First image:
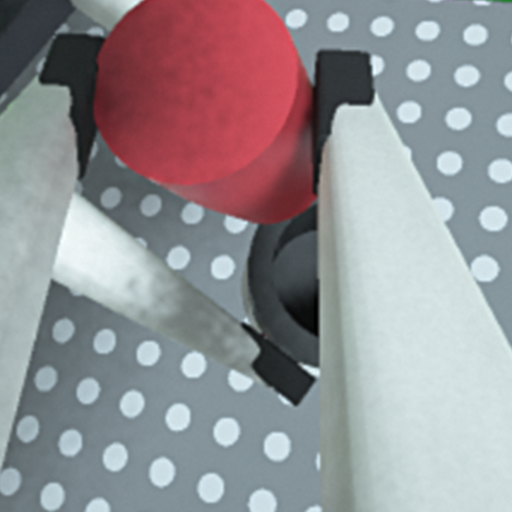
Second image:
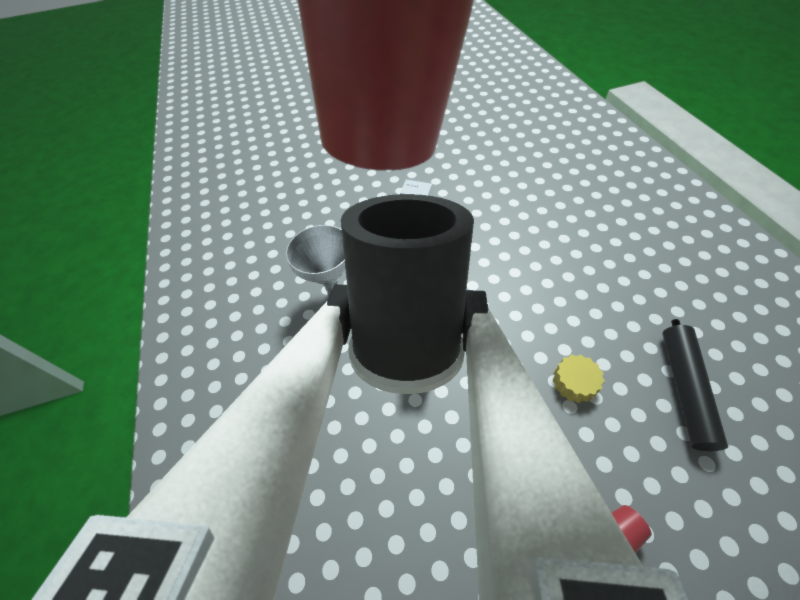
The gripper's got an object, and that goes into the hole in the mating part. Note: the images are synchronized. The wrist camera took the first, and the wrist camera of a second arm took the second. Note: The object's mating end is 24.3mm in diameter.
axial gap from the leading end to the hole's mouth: 23 mm
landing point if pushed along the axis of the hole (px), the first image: (264, 185)
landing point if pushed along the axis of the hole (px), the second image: (382, 254)
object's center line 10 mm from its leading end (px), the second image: (381, 79)
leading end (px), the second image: (379, 140)
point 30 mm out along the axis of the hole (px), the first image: (361, 250)
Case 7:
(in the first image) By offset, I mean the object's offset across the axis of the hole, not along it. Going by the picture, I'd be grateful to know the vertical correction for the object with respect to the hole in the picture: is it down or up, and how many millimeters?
Down, 15 mm
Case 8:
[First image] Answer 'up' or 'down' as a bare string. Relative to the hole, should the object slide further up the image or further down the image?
down
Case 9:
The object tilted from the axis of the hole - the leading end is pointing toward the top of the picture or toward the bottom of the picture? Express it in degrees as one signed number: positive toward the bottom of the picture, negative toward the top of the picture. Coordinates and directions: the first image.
3
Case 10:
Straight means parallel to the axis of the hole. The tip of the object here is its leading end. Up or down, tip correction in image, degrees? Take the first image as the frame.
Up 3°
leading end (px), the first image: (265, 159)
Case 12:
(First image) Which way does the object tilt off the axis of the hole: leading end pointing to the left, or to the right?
right
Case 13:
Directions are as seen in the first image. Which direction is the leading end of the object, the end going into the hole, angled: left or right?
right
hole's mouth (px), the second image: (407, 217)
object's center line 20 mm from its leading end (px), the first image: (233, 124)
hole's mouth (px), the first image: (343, 269)
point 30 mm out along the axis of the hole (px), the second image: (407, 81)
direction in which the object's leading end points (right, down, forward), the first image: [0.29, 0.33, 0.90]
